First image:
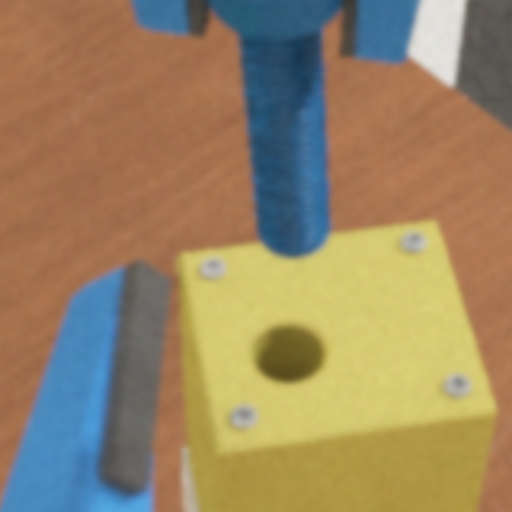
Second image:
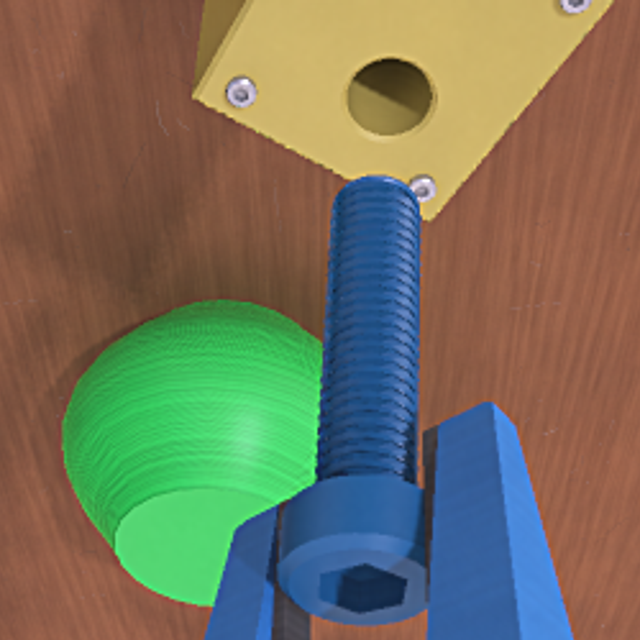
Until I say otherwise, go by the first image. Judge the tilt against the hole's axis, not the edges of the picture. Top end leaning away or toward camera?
toward
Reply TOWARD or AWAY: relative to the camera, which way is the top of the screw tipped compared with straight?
TOWARD
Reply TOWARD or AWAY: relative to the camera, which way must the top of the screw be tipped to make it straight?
AWAY
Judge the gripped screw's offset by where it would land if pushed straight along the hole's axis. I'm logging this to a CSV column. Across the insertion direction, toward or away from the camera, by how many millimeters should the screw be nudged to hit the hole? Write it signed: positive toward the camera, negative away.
3
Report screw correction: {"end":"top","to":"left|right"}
{"end":"top","to":"right"}
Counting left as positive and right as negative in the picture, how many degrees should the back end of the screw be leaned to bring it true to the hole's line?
-3.7°
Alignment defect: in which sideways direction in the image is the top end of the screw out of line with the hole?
Left
